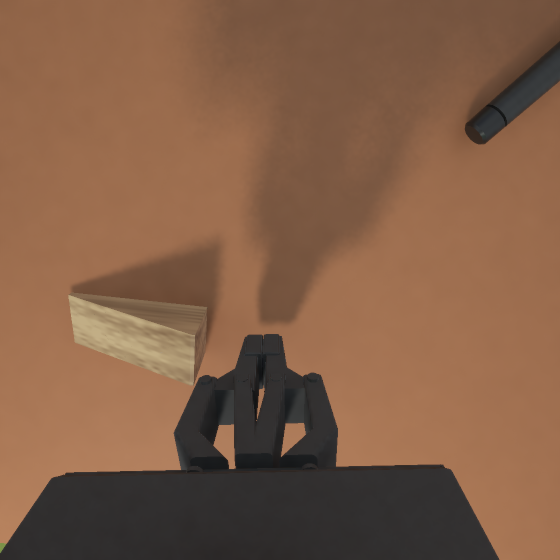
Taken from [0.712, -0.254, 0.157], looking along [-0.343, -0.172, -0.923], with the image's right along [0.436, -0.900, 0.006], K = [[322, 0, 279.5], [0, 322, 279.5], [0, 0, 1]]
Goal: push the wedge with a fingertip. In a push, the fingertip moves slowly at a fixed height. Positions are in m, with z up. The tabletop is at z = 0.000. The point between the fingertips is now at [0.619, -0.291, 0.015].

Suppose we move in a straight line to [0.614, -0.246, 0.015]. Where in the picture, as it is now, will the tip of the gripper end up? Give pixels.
[180, 326]

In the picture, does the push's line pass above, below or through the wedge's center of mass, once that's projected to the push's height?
Above it

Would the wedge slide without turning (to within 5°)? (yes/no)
no

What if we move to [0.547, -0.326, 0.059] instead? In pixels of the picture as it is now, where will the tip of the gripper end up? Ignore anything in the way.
[264, 538]
